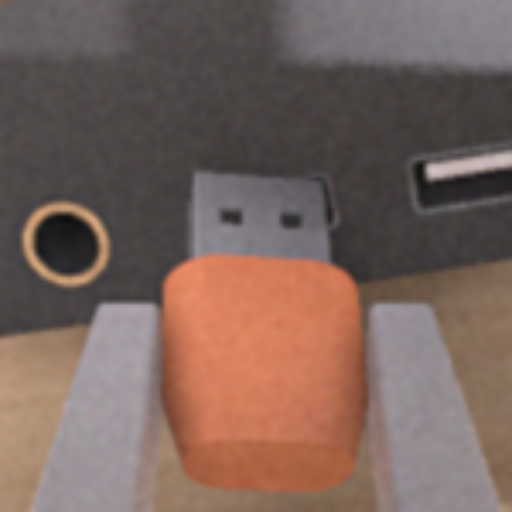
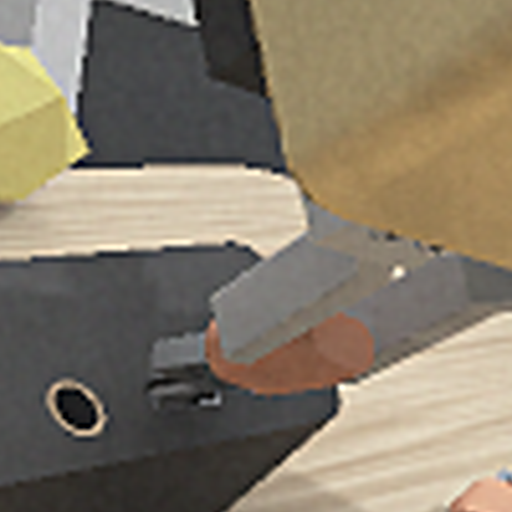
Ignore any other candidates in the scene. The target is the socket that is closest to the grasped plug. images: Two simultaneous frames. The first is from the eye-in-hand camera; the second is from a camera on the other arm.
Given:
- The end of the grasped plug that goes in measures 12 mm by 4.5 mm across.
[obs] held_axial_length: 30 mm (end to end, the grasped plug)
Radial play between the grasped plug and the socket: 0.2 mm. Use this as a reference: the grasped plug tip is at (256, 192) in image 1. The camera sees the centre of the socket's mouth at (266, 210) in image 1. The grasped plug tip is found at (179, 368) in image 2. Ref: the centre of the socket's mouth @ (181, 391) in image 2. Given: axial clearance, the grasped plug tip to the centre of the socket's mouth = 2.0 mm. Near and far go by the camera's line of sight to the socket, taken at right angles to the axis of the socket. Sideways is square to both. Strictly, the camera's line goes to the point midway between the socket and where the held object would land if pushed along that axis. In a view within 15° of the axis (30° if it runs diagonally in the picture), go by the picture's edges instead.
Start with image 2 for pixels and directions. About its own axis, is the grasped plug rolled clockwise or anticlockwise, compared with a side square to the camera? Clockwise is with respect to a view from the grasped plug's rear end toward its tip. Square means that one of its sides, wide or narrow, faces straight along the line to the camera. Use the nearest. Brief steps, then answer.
Across its tip, its midline runs from (178, 383) to (181, 353)
Square to the camera, that would run from (182, 383) to (177, 352)
So it's rolled about 22° clockwise
Answer: Clockwise
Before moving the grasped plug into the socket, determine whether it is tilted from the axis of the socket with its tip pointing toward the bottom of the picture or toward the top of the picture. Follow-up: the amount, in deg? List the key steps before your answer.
Tip at (179, 368)
30 mm back along its center line: (344, 339)
If it were straight, that would be at (305, 244)
The difference has a component of 95.2 px toward the bottom of the picture
At about 7.6 px/mm, that's 95.2 / 7.6 = 12.5 mm
Its rear end leans asin(12.5 / 30) = 25° that way, so its tip points toward the top of the picture
Answer: Up, 25°
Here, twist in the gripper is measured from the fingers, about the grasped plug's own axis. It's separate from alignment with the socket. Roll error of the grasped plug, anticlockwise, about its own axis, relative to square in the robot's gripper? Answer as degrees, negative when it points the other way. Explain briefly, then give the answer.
Across its tip, its midline runs from (178, 383) to (181, 353)
Square in the fingers, that would run from (180, 383) to (179, 352)
So it's rolled about 8° clockwise
Answer: -8
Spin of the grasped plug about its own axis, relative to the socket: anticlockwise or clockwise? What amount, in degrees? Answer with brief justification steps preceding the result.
Across its tip, its midline runs from (178, 383) to (181, 353)
Matched to the socket, that would run from (182, 383) to (177, 352)
So it's rolled about 21° clockwise
Answer: Clockwise, 21°
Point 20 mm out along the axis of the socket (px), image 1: (240, 296)
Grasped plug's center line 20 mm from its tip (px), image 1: (264, 363)
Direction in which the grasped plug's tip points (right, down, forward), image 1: [-0.04, -0.72, 0.69]
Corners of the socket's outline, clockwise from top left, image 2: (143, 381), (203, 372), (218, 400), (158, 410)
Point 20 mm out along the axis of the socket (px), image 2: (262, 312)
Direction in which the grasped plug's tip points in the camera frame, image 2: [-0.76, 0.05, 0.65]
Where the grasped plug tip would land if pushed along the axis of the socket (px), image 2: (172, 375)
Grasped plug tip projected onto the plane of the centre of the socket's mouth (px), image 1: (258, 185)
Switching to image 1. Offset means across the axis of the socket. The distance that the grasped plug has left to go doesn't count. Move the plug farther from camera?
Yes
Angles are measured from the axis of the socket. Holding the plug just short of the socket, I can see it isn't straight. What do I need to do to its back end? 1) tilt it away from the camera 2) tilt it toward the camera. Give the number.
2
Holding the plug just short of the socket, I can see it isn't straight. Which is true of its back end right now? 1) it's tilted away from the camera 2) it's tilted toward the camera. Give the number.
1
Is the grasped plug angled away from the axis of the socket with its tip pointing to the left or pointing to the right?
Left
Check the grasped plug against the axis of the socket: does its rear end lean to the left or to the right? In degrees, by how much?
Right, 14°
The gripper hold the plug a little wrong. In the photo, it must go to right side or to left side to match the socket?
Right side
